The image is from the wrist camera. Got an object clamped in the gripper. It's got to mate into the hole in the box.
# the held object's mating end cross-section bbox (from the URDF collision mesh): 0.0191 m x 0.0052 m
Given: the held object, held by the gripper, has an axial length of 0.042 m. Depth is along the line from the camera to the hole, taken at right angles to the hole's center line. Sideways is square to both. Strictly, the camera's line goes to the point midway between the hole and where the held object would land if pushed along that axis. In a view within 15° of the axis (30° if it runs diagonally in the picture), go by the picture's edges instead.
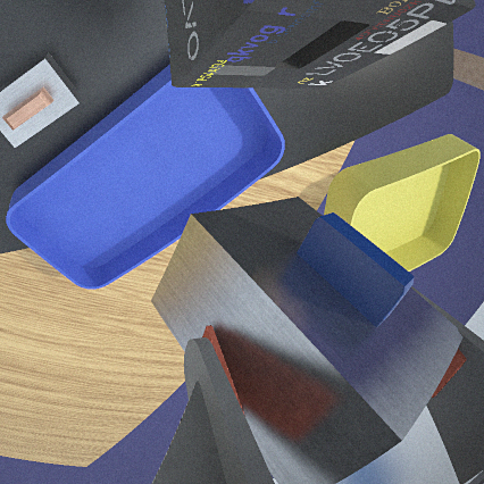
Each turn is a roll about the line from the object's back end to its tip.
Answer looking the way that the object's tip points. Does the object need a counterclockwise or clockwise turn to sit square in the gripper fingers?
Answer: Counterclockwise
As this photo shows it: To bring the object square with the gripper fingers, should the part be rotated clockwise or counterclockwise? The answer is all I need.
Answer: Clockwise
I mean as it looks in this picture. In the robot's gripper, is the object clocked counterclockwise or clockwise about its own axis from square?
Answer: Counterclockwise
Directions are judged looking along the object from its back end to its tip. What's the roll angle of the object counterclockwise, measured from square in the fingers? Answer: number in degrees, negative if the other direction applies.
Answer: -20
